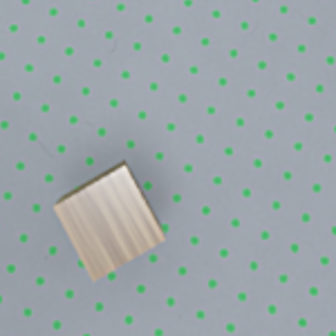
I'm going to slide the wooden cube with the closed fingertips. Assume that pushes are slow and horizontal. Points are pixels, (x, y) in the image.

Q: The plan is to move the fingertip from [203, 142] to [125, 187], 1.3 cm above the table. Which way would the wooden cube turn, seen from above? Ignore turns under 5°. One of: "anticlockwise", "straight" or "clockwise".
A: anticlockwise
